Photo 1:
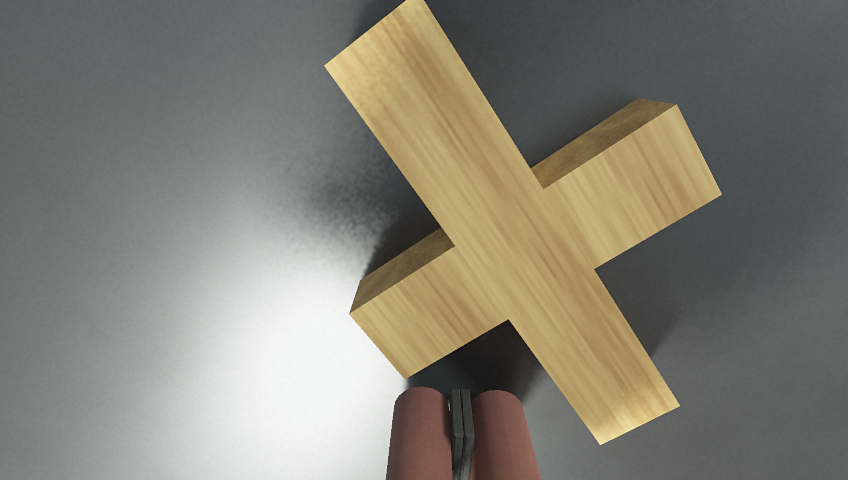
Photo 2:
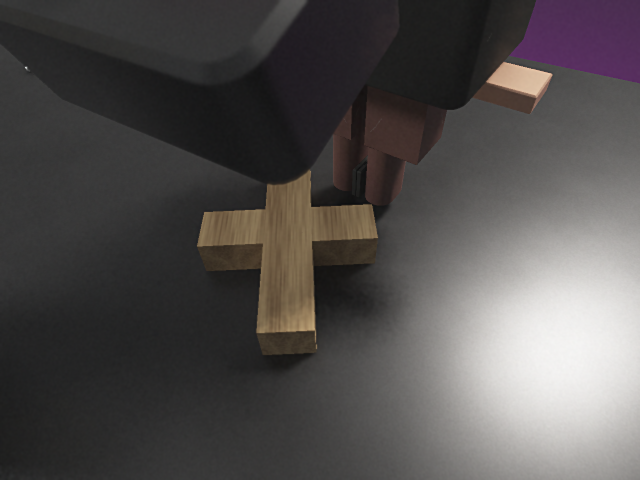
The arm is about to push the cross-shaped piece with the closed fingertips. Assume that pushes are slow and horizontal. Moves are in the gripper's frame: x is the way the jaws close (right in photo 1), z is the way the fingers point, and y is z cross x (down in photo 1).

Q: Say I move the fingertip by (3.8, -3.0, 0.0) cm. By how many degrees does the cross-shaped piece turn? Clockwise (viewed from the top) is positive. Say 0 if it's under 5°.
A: -37

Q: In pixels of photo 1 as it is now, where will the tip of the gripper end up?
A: (638, 321)

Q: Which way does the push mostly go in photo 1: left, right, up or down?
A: right

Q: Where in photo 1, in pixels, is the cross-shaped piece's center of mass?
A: (517, 242)

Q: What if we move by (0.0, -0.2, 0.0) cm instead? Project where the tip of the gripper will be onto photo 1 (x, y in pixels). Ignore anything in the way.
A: (457, 415)
